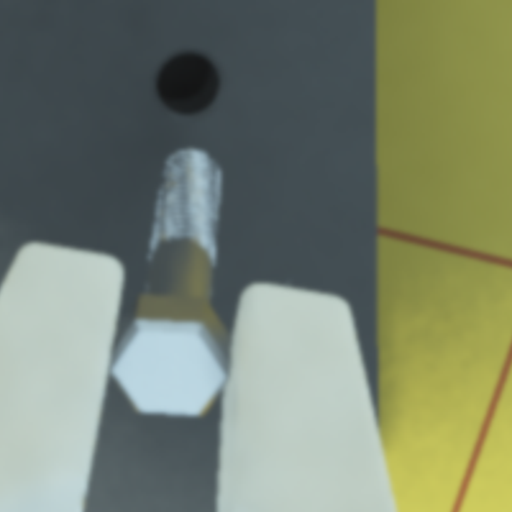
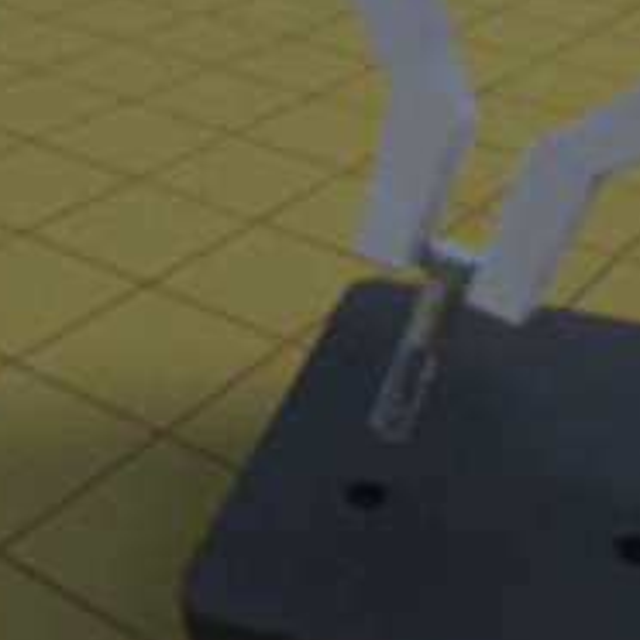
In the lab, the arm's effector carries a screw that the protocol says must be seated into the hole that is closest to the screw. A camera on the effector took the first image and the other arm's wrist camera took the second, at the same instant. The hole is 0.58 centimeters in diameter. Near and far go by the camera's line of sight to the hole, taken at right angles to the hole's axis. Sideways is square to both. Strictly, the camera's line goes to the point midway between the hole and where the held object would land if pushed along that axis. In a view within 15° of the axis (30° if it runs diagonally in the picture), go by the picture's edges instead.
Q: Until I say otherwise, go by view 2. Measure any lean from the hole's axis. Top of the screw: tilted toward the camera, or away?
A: Away
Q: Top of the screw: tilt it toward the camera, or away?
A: Toward
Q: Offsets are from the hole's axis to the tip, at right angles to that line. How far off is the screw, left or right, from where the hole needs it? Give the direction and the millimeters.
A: 2.2 mm right
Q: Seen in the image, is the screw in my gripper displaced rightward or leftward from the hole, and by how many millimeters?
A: Rightward, 2.2 mm
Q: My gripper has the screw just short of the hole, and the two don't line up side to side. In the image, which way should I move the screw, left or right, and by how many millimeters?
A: Left, 2.2 mm
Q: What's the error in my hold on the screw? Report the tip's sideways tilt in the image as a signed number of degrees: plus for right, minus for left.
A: -15.3°
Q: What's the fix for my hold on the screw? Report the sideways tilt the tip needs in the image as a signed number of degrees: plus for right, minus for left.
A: 15.3°
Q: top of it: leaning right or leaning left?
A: right
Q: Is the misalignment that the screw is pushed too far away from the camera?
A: Yes
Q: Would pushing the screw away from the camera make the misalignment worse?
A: Yes
